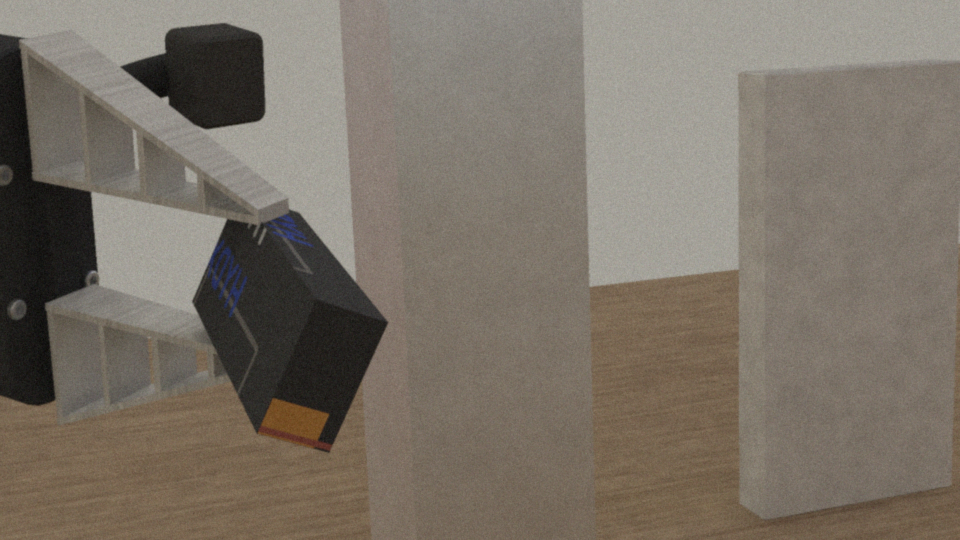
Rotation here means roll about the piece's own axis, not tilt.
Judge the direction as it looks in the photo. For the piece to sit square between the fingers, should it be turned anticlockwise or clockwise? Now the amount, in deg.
Anticlockwise, 25.1 degrees
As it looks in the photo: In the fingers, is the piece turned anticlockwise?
No
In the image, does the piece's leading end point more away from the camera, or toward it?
Toward
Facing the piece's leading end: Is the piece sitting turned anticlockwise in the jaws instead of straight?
No
